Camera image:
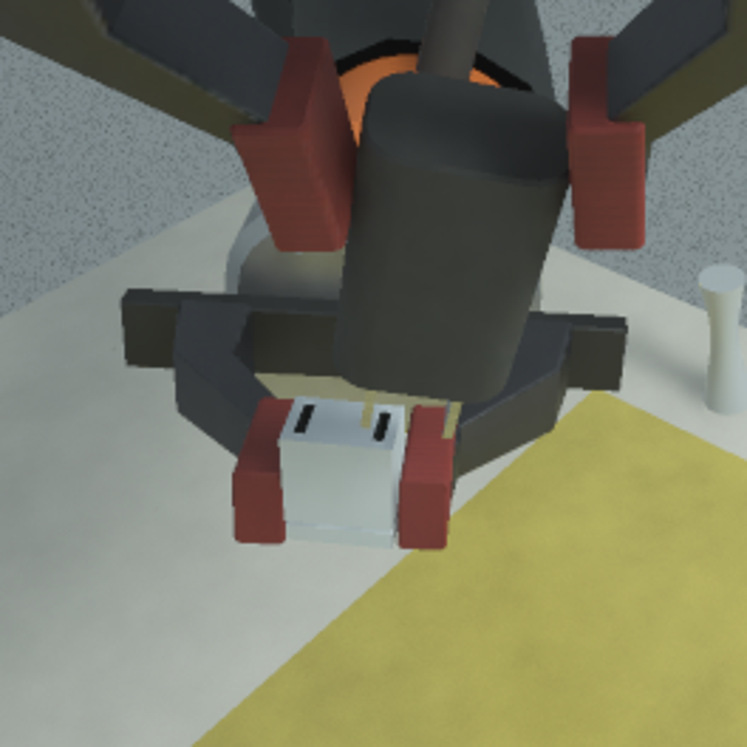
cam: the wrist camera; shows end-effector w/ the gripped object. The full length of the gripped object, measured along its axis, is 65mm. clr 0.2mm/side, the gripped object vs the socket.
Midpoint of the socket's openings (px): (343, 422)
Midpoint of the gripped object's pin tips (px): (408, 417)
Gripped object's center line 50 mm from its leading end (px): (455, 206)
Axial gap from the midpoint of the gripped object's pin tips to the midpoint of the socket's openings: 8 mm
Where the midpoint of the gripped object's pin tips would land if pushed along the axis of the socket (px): (408, 455)
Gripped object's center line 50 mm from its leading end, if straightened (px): (411, 141)

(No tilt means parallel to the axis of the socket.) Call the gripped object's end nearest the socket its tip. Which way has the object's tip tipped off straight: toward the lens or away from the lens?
Away from the lens, by 15°.

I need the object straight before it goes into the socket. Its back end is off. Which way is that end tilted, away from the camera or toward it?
Toward the camera.

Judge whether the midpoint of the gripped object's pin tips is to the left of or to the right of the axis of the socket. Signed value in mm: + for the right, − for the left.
+10

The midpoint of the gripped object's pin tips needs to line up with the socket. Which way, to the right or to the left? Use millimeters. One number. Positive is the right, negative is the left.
-10

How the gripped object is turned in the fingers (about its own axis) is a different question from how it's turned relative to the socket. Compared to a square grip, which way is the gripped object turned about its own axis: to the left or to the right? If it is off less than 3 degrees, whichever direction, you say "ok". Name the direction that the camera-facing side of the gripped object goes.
ok

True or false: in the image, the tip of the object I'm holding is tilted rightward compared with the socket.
False

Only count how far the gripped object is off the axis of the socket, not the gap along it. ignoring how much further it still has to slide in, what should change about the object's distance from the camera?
make it farther

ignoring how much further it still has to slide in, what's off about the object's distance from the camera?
it's too close

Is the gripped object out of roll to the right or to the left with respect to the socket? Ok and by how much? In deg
Right, 5 degrees
